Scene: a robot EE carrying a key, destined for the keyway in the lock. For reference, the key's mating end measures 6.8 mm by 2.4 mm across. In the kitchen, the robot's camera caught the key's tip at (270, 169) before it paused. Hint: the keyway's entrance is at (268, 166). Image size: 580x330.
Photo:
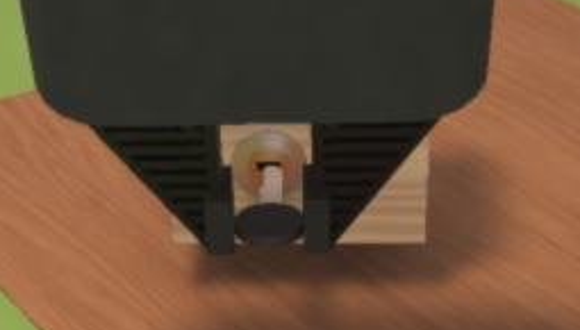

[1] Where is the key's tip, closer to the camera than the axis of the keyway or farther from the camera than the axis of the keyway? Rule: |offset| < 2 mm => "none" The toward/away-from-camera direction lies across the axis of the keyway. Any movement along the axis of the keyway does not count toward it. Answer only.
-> none
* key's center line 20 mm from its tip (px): (270, 202)
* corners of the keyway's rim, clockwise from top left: (256, 162), (281, 161), (281, 170), (256, 170)
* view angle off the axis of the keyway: 28 degrees
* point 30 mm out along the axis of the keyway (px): (267, 216)
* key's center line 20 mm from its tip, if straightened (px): (270, 202)
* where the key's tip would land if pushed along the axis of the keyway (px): (271, 165)
